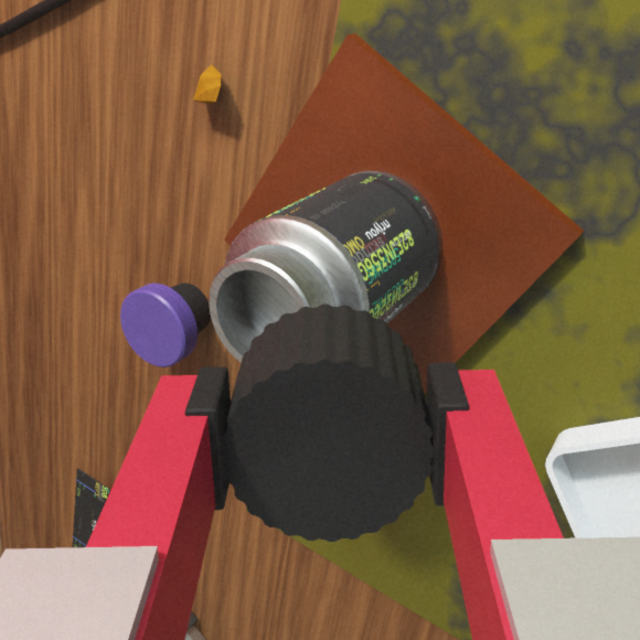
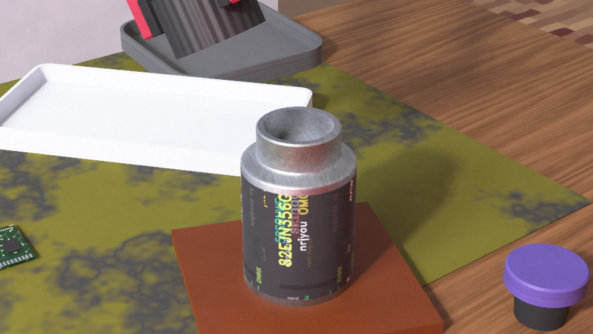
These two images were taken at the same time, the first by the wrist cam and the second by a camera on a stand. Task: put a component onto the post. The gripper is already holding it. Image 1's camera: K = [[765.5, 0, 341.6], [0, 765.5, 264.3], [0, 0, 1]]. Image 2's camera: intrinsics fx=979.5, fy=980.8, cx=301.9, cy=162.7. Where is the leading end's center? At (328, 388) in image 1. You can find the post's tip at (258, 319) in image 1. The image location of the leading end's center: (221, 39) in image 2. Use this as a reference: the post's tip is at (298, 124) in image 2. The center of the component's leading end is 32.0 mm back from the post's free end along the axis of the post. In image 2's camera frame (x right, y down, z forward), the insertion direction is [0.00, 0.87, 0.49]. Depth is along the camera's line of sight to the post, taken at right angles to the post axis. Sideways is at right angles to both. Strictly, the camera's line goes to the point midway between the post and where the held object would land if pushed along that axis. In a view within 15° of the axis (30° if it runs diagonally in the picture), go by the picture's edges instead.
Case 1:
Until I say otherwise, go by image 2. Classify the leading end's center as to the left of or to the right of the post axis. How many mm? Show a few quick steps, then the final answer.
Leading end at (221, 39), post at (298, 124)
Gap along the axis ≈ 32.0 mm
Pushed straight on, it lands at (223, 101)
Its miss has a component of 74.6 px to the left
Scale that way ≈ 2.11 px/mm
Offset = 74.6 / 2.11 = 35.4 mm
Final answer: left, 35.4 mm
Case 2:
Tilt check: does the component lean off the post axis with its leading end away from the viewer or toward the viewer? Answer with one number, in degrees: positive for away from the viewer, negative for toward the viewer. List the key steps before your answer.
If it were straight, the component would be seen about 68° from end-on
It's seen about 88° from end-on
Its back end leans 88 - 68 = 20° away from the viewer, so its leading end points toward the viewer
Final answer: -20
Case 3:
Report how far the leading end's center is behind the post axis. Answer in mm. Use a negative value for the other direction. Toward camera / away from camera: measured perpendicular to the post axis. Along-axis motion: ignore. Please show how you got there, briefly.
Image 2: leading end at (221, 39), post at (298, 124)
Image 1: leading end at (328, 388), post at (258, 319)
Let g be the gap along the axis, d the offset away from image 2's camera, and s the offset to the right in image 2
s ≈ -35.4 mm
In image 2 it looks 39.6 mm out along the axis: 0.89 g + 0.46 d + 0.02 s = 39.6
In image 1 it looks 24.1 mm across the axis (down is positive): 1.0 d + 0.05 s = 24.1
Solving: g = 31.9 mm, d = 25.9 mm
Final answer: 25.9
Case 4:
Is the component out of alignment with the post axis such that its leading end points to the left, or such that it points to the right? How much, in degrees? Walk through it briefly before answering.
Leading end at (221, 39)
10 mm back along its center line: (212, 20)
If it were straight, that would be at (220, 19)
The difference has a component of 8.2 px to the left
At about 2.15 px/mm, that's 8.2 / 2.15 = 3.8 mm
Its back end leans asin(3.8 / 10) = 22° that way, so its leading end points to the right
Final answer: right, 22°
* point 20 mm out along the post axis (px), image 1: (219, 346)
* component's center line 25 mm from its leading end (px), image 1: (328, 444)
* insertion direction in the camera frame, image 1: [0.48, -0.33, 0.81]
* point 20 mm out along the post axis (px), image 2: (298, 85)
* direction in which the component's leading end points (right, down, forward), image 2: [0.39, 0.90, 0.18]
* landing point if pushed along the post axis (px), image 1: (384, 336)
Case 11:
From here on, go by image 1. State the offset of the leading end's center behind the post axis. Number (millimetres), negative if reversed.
-34.5
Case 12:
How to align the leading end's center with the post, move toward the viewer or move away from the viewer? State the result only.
away
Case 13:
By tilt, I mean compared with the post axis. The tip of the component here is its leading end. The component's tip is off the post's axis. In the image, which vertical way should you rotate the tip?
Down
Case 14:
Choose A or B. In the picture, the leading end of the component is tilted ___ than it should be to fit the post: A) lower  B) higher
B
